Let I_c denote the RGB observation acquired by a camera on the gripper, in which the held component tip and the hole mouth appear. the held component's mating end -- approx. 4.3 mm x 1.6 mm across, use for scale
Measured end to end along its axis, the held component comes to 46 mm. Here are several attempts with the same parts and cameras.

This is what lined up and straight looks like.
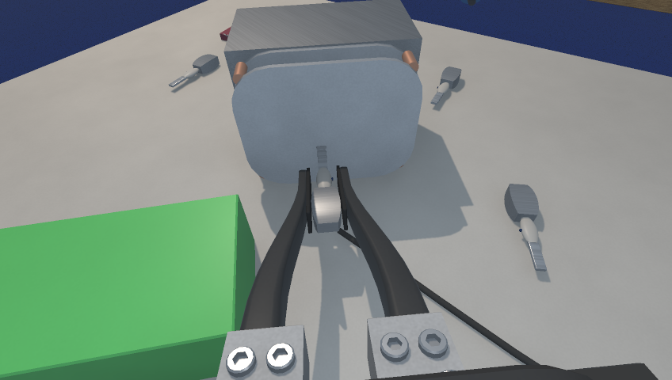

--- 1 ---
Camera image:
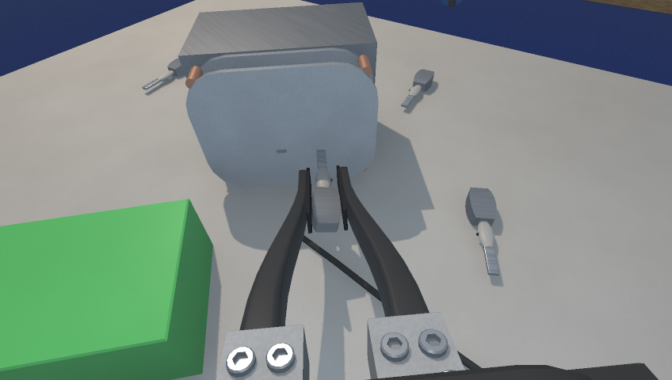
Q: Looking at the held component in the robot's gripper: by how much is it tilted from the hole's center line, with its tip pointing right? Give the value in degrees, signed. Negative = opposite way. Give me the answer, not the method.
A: 0
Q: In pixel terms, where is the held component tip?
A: (321, 150)
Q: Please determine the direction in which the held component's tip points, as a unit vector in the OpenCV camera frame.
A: [-0.08, -0.73, 0.68]

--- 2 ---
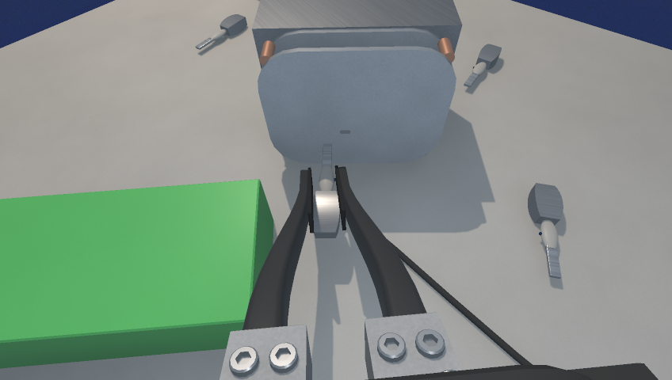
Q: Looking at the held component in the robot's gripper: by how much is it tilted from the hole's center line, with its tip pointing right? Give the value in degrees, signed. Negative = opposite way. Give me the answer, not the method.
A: -1
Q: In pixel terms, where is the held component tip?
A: (327, 144)
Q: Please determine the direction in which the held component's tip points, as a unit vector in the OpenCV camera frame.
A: [0.01, -0.87, 0.50]

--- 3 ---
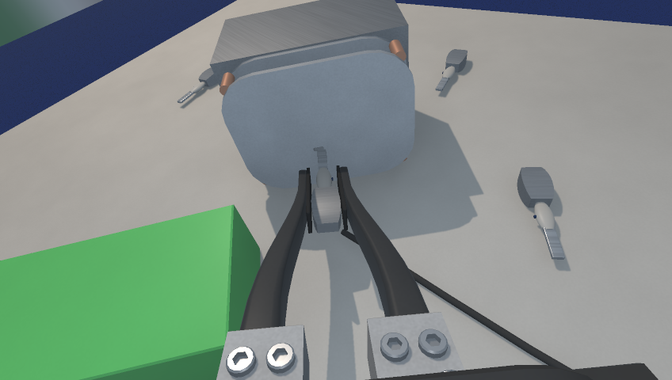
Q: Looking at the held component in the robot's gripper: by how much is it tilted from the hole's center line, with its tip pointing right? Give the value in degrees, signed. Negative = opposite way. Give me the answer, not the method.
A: 0
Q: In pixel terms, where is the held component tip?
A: (321, 150)
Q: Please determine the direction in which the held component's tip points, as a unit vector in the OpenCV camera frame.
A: [-0.08, -0.73, 0.68]

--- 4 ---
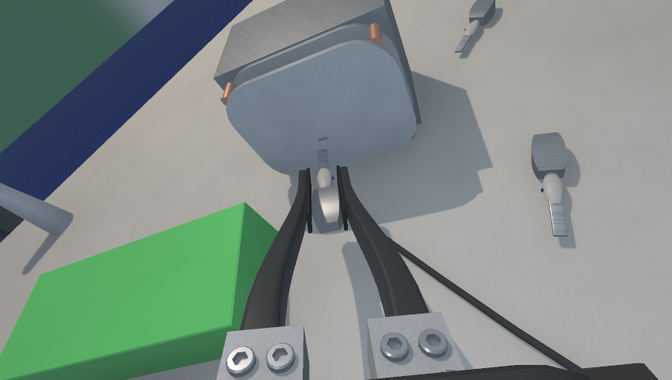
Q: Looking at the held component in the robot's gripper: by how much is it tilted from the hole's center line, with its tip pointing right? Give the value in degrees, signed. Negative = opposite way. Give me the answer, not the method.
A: -5
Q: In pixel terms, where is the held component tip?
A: (322, 150)
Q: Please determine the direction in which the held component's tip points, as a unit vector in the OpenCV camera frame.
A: [-0.08, -0.73, 0.68]

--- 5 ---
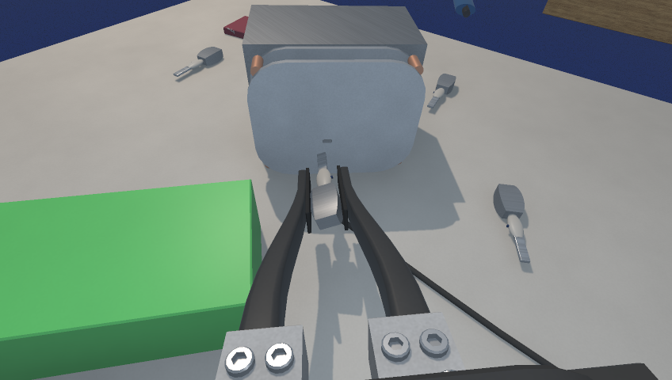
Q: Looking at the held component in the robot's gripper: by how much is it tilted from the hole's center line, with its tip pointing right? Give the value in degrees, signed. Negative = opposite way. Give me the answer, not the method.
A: -1
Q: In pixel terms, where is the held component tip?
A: (321, 154)
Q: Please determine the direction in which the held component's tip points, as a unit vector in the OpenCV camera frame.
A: [-0.09, -0.64, 0.76]

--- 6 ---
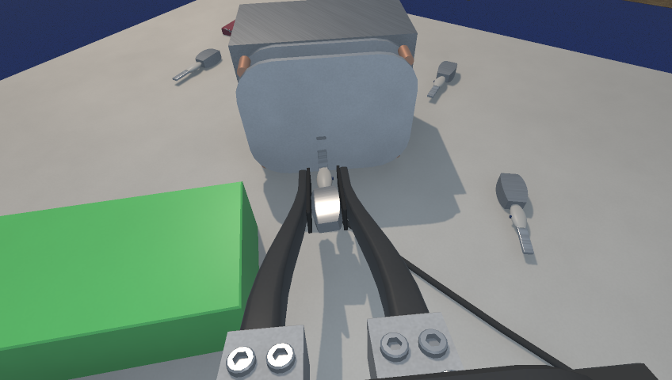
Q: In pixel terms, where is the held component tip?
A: (322, 151)
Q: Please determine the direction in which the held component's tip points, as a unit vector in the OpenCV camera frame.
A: [-0.08, -0.72, 0.69]

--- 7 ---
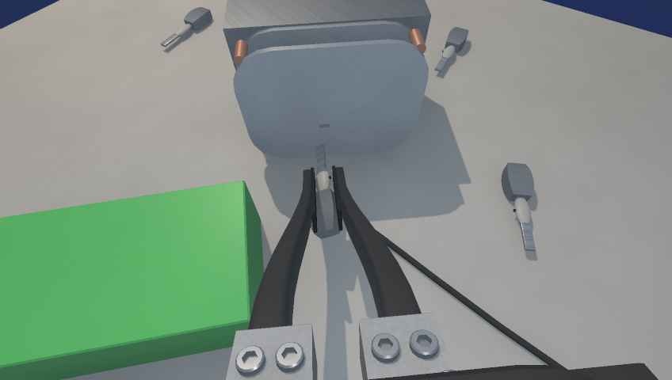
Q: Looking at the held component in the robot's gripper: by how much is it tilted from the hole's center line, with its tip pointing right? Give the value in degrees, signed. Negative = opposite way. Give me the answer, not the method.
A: 0
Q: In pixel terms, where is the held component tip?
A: (320, 146)
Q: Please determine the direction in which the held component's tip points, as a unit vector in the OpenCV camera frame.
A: [-0.08, -0.83, 0.54]
